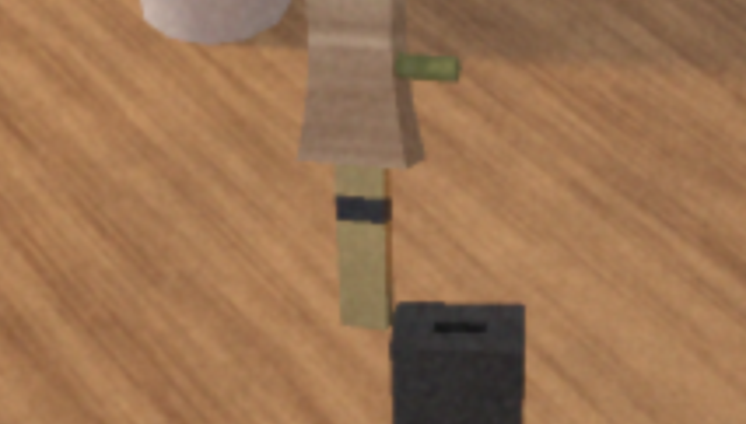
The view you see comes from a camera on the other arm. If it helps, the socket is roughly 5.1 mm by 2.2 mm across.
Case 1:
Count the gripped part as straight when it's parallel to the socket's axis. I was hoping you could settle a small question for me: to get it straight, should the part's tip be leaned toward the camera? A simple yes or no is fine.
No
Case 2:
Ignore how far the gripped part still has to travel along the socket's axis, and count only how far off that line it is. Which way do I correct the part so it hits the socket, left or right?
right
